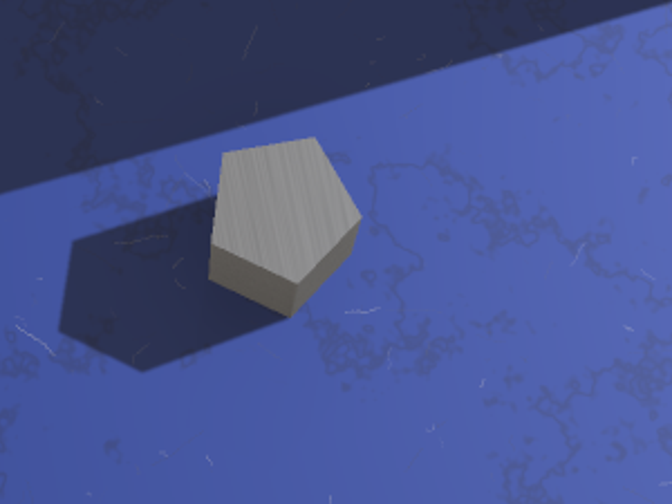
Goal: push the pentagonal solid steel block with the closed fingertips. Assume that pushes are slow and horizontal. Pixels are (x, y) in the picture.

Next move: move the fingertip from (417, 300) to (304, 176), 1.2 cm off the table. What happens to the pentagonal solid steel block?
It slides, and turns counterclockwise by about 60° (seen from above).
